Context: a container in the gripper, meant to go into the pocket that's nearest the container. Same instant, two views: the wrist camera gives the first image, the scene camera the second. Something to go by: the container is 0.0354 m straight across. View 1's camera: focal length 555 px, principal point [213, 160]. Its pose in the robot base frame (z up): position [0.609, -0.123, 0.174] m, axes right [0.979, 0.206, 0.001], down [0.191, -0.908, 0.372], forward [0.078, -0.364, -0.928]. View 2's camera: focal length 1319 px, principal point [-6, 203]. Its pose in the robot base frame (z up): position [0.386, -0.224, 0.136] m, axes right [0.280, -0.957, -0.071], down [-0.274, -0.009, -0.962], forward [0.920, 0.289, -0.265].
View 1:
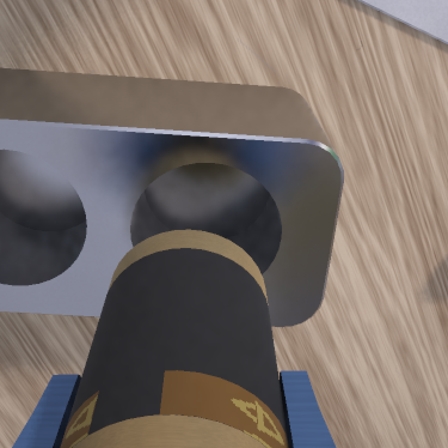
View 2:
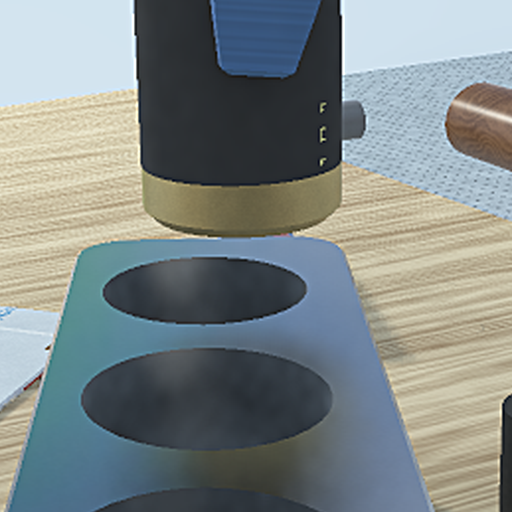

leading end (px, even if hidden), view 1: [188, 293]
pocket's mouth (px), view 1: [206, 232]
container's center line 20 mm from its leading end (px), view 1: [183, 354]
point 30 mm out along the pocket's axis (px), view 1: [204, 306]
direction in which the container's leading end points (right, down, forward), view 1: [0.00, -0.37, 0.93]
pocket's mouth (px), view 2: [203, 288]
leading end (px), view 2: [241, 212]
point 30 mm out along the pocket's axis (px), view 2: [198, 132]
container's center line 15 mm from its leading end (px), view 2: [239, 131]
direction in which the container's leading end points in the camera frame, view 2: [0.07, 0.96, 0.27]
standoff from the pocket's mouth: 1.57 cm
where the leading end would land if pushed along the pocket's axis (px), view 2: [243, 293]
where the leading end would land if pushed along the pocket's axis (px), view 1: [190, 256]
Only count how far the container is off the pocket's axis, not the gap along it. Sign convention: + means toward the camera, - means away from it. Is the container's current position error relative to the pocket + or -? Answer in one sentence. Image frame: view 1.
The error is -.
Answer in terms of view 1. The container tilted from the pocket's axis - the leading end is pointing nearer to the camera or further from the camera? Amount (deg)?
0°
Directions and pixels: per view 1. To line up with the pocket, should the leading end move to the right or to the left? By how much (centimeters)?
0.36 cm right
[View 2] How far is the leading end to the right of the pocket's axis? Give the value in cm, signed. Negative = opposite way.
0.72
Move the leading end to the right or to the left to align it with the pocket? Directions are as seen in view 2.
left
